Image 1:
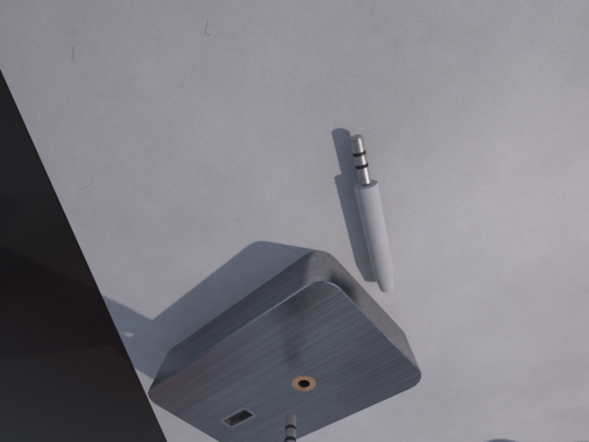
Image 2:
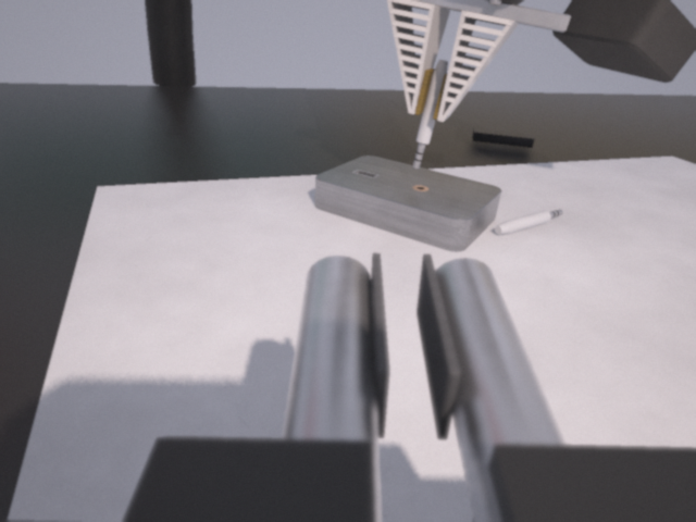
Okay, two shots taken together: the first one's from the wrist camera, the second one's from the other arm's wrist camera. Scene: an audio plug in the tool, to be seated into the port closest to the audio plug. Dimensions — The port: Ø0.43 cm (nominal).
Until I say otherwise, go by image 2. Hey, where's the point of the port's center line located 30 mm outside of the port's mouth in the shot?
(429, 130)
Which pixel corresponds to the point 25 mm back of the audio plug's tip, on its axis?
(428, 120)
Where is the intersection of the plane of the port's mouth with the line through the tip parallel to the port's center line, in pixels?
(413, 185)
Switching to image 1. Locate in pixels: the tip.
(290, 415)
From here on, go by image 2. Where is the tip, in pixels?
(415, 168)
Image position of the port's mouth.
(420, 188)
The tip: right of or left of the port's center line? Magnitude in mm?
3.9 mm left
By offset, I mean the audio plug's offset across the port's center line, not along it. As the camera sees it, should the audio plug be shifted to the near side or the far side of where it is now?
the near side
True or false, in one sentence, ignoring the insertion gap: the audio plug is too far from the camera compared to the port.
True, it is too far from the camera.
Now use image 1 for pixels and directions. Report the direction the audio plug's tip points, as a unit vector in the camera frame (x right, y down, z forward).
[0.00, -0.34, 0.94]
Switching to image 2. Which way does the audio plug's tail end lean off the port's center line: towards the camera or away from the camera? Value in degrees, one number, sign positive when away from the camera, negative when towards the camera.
1.9
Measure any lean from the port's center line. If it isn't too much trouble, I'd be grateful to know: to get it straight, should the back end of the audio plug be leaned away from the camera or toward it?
Toward
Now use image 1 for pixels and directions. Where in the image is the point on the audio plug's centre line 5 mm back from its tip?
(290, 430)
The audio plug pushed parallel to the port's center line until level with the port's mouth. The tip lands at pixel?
(291, 387)
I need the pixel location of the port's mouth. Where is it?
(303, 383)
